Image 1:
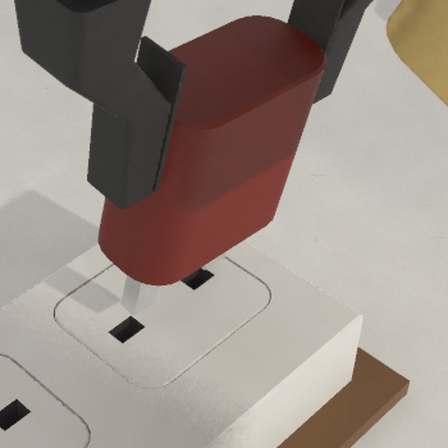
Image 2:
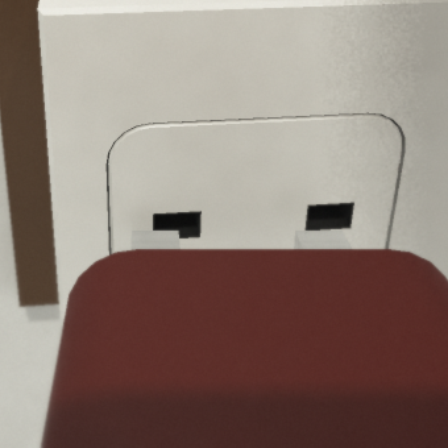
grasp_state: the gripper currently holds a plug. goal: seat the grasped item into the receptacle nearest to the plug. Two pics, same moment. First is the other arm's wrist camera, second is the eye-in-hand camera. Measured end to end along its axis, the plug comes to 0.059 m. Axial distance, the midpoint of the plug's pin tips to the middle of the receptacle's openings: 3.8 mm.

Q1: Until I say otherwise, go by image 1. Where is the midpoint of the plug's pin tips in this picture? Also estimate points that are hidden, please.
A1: (173, 282)
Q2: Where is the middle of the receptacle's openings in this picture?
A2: (162, 302)
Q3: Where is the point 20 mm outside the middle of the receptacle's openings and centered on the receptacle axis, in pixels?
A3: (164, 235)
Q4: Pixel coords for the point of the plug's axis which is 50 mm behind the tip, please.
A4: (220, 103)
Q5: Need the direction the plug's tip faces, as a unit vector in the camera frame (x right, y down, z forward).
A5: [-0.13, 0.73, 0.67]
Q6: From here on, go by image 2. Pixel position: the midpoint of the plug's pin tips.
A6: (235, 241)
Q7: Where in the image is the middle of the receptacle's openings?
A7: (253, 221)
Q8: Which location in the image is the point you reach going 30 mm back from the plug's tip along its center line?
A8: (280, 417)
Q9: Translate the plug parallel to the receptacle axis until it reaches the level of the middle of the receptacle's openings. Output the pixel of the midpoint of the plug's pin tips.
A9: (230, 224)
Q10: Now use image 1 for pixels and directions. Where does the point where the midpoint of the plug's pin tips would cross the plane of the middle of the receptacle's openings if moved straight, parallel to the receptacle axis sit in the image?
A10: (172, 294)
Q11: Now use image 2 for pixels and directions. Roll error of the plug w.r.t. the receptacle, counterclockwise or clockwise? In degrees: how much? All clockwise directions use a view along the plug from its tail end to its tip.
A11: clockwise, 1°
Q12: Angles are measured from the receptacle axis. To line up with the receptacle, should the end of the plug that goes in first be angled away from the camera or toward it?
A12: toward
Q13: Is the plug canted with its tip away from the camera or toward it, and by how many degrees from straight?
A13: Tip away from the camera, 9°
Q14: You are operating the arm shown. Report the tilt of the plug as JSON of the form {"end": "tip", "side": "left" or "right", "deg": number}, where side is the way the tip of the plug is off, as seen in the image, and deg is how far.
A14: {"end": "tip", "side": "right", "deg": 2}
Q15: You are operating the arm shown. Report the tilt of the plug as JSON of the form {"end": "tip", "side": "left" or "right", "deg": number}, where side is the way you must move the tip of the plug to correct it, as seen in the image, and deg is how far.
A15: {"end": "tip", "side": "left", "deg": 2}
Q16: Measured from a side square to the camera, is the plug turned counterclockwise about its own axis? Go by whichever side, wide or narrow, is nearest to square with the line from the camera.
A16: no
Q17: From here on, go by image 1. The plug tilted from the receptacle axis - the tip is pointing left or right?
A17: left
